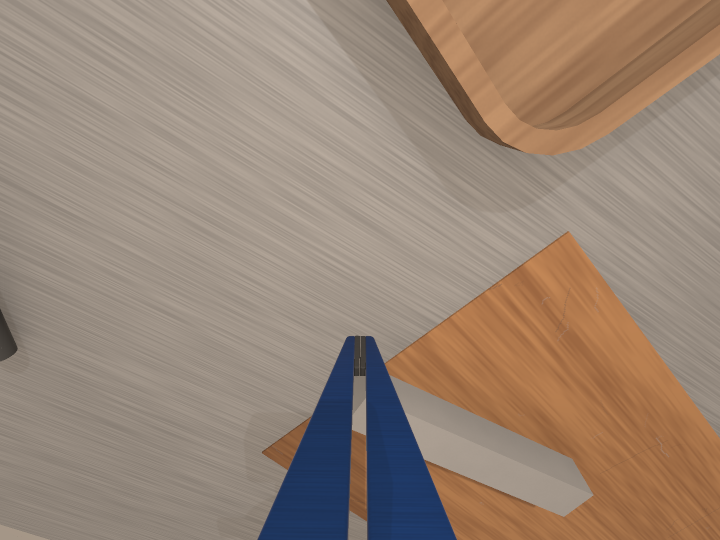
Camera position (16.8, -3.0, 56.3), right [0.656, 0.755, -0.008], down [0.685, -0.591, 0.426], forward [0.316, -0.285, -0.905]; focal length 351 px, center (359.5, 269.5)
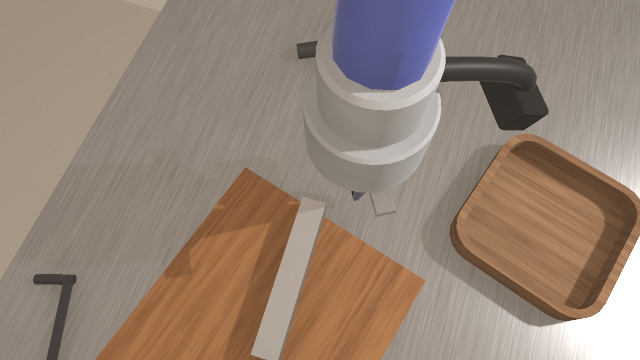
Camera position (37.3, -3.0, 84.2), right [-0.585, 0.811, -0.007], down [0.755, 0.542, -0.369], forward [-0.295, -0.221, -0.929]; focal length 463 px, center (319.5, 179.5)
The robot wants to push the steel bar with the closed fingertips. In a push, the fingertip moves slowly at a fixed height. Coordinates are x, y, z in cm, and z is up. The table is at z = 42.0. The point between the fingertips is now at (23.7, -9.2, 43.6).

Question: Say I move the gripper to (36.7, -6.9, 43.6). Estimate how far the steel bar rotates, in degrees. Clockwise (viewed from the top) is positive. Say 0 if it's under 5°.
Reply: 0

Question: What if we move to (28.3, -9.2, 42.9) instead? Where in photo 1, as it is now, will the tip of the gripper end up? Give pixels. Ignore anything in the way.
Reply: (420, 387)

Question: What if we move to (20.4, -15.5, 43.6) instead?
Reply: (209, 368)

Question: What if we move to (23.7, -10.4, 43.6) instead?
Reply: (340, 353)

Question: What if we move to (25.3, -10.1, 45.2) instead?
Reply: (367, 397)

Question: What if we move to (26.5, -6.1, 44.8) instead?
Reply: (460, 358)
